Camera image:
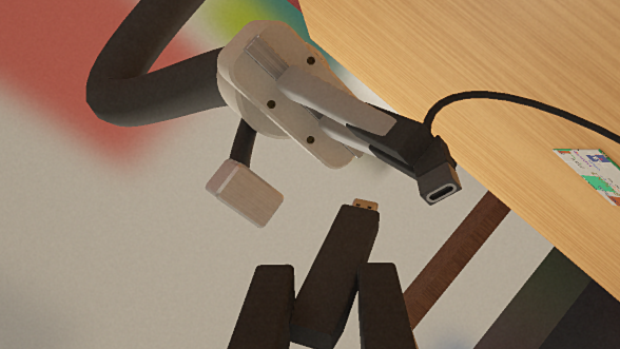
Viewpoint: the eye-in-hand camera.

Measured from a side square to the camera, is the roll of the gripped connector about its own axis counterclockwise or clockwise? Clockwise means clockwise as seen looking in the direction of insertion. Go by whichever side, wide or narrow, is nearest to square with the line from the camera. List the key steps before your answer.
Across its tip, its midline runs from (354, 200) to (378, 205)
Square to the camera, that would run from (354, 197) to (378, 208)
So it's rolled about 15° counterclockwise
Answer: counterclockwise

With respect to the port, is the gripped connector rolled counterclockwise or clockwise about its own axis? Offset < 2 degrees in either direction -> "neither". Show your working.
Across its tip, its midline runs from (354, 200) to (378, 205)
Matched to the port, that would run from (356, 207) to (376, 198)
So it's rolled about 39° clockwise
Answer: clockwise

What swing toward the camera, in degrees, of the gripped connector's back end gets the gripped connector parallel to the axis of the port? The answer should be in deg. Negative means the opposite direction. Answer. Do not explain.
-11

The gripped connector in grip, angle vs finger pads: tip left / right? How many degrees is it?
right, 18 degrees

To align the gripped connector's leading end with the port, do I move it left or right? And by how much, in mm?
right, 24.2 mm

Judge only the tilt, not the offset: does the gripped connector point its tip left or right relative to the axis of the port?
right

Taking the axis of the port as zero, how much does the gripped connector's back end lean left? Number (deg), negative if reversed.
+16

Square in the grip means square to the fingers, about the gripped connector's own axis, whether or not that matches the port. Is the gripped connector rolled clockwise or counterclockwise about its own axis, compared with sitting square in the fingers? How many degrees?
clockwise, 1 degree
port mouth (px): (441, 193)
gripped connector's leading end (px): (366, 202)
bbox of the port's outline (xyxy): [429, 185, 453, 200]
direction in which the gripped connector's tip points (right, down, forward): [0.28, -0.46, 0.84]
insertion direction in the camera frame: [-0.03, -0.59, 0.80]
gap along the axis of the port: 2.7 mm
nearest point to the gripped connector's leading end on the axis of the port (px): (442, 199)
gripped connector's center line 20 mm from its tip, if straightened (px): (370, 255)
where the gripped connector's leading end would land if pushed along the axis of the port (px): (365, 196)
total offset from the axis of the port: 24.5 mm
